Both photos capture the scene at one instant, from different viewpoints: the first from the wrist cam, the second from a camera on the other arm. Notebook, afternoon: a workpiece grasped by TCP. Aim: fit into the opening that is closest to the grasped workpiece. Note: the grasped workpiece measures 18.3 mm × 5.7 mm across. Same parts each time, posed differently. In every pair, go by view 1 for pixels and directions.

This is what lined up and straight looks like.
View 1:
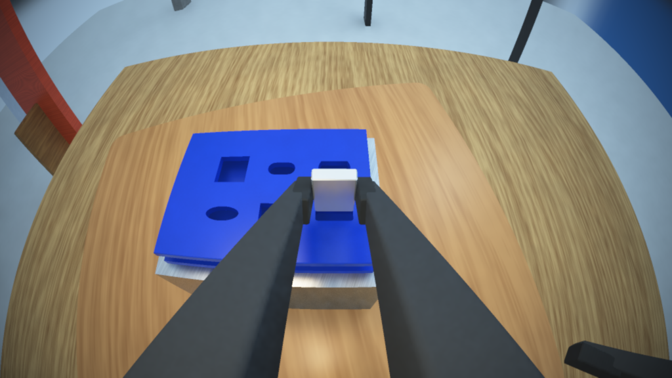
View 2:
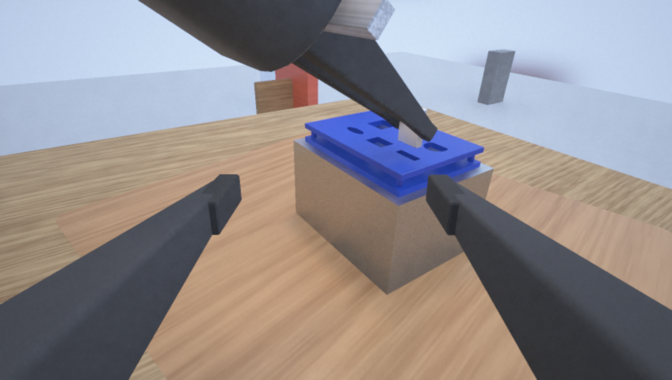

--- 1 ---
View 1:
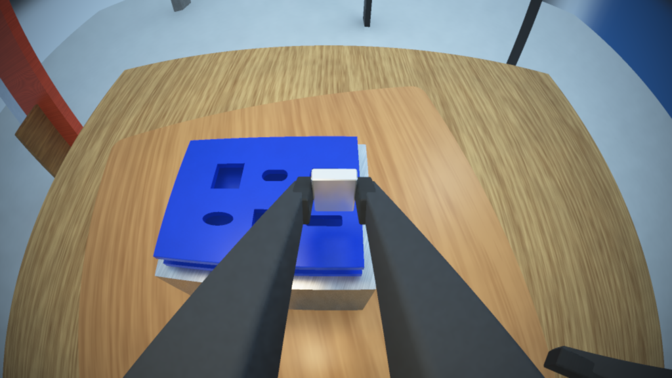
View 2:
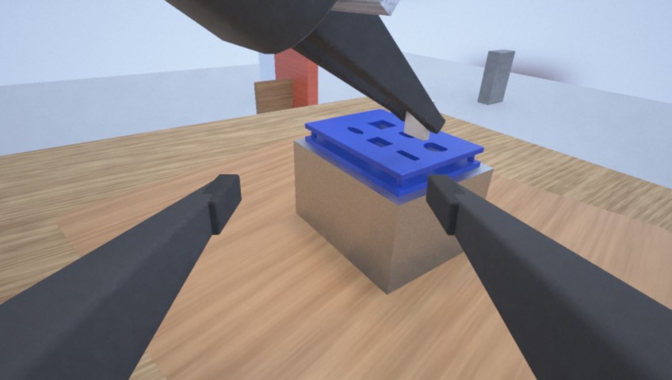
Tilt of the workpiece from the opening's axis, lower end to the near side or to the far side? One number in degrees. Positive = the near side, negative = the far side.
0.0
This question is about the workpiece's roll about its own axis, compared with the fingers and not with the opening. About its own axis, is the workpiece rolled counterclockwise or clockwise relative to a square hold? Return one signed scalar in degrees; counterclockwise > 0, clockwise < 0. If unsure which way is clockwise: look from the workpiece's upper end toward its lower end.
0.0
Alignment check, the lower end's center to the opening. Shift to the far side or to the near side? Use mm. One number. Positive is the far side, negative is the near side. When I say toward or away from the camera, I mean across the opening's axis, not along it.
0.5
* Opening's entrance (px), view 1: (324, 220)
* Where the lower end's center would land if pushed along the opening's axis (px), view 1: (334, 221)
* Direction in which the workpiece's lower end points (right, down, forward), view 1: [-0.01, 0.55, 0.84]

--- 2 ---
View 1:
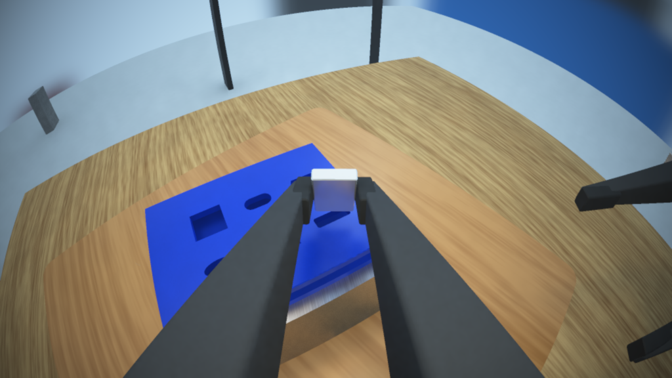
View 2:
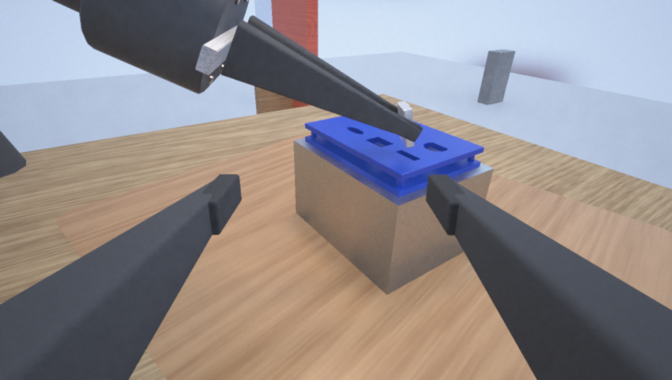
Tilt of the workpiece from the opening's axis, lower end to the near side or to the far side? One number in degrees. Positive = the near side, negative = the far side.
-11.0
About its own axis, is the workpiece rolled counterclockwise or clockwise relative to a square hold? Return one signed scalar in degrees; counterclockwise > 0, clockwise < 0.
0.0
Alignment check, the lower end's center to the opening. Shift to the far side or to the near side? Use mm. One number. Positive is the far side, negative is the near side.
2.0
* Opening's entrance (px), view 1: (332, 216)
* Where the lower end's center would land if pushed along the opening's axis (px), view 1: (334, 219)
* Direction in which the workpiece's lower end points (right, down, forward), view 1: [-0.01, 0.55, 0.84]

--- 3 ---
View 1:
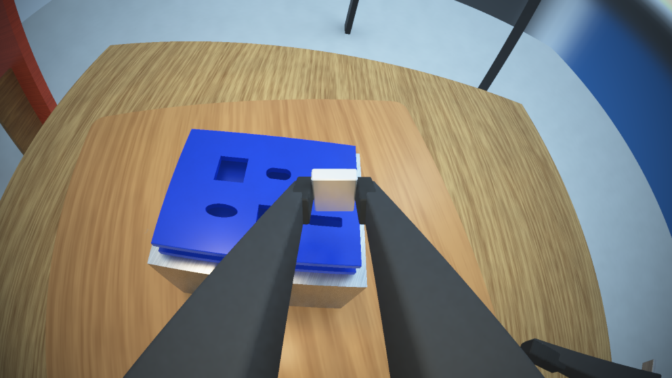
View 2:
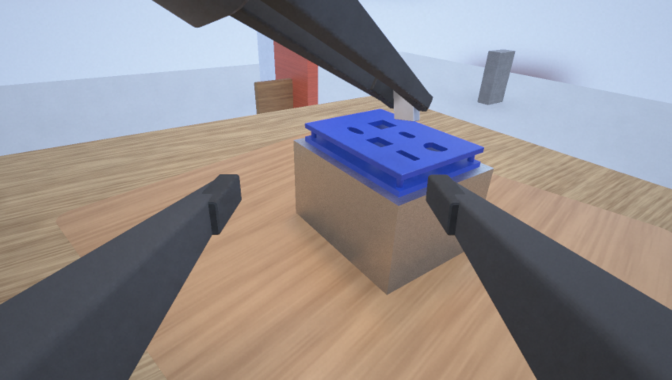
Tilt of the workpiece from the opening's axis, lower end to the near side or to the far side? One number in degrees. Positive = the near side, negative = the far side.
-3.7
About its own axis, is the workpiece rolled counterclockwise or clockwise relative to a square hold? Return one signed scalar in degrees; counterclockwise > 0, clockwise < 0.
0.0
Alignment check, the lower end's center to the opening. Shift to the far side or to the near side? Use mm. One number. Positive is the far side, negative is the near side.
5.3
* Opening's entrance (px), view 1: (325, 221)
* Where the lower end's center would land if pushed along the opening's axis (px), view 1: (325, 230)
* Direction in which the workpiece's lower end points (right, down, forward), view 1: [-0.01, 0.55, 0.84]

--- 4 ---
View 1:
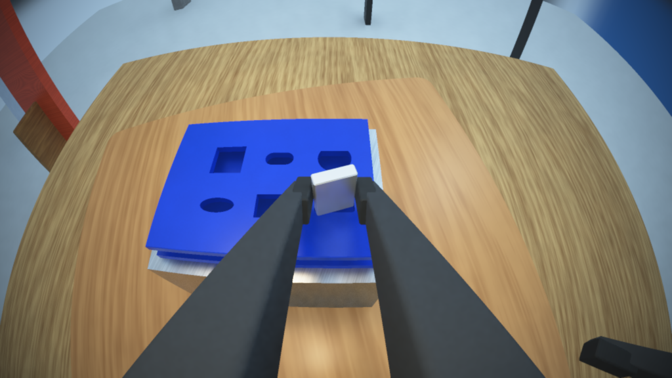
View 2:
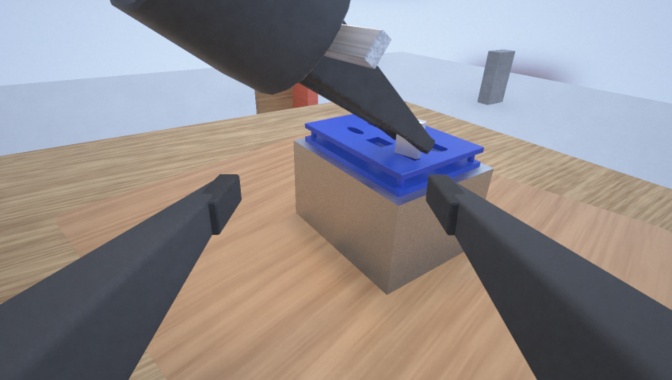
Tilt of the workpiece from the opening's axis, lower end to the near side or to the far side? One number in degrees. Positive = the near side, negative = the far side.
0.0
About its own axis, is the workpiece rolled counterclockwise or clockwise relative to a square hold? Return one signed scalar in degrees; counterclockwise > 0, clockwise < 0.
17.5
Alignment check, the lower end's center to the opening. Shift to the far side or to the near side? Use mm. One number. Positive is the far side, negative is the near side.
0.2
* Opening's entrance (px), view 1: (334, 206)
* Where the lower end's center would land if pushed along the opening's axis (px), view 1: (334, 206)
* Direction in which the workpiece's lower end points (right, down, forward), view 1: [-0.01, 0.55, 0.84]

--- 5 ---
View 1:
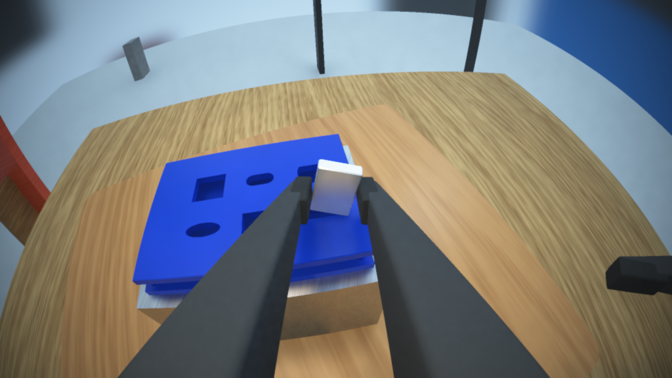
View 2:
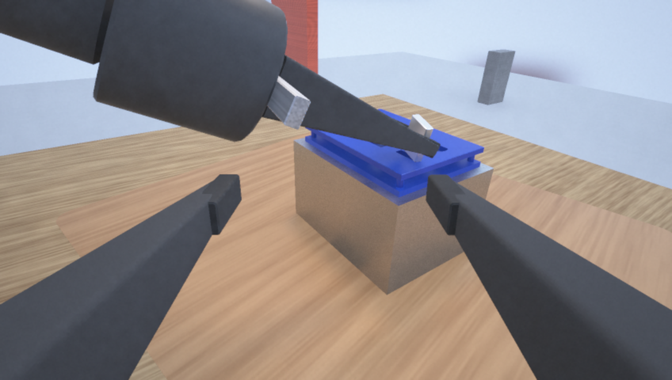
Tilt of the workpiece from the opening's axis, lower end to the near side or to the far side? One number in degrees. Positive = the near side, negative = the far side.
1.0
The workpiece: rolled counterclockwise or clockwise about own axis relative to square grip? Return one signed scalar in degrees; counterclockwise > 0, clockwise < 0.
-2.7
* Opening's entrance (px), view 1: (321, 212)
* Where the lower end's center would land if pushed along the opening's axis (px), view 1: (329, 211)
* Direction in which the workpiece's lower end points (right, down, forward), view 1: [-0.19, 0.70, 0.68]
